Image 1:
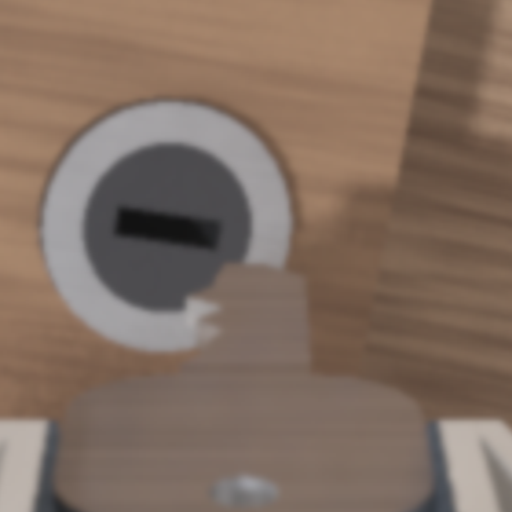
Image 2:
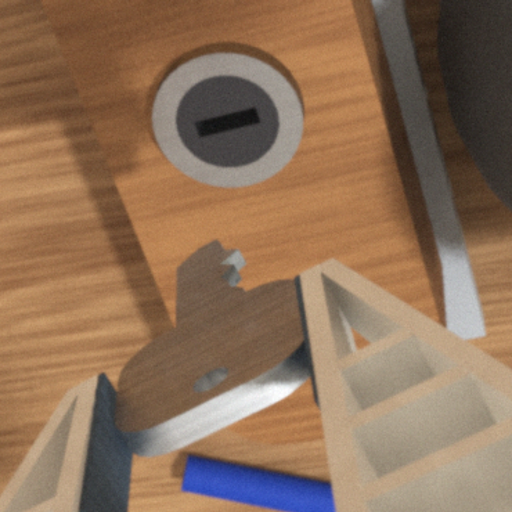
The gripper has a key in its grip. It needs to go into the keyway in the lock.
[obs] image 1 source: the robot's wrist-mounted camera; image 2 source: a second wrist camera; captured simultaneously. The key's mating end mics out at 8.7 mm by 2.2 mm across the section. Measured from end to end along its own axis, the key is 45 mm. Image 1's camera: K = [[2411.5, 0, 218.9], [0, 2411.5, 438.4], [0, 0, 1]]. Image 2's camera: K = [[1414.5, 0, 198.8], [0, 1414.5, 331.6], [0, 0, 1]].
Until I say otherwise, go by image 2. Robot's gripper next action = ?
Swing the key's rear end 4° left and 14° away from the camera, pivoting on its tip. Turn it 11° clockwise, as seen from its rear end. Shift the key 0.0006 m left and 0.0015 m toward the camera. Then guide it straight in.
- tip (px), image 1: (244, 276)
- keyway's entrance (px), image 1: (167, 228)
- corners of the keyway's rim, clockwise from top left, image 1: (118, 205), (222, 221), (217, 250), (113, 235)
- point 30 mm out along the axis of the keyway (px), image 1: (238, 296)
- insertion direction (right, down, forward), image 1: [-0.19, -0.25, 0.95]
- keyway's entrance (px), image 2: (227, 122)
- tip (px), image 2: (211, 250)
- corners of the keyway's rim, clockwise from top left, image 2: (194, 122), (255, 107), (260, 122), (199, 137)
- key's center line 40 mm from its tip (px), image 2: (218, 390)
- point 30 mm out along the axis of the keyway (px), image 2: (208, 238)
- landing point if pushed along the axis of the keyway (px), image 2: (230, 132)
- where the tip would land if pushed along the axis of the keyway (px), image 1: (171, 209)

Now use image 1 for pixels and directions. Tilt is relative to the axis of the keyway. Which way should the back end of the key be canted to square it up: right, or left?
It should be canted right.

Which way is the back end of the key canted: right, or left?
It's canted left.
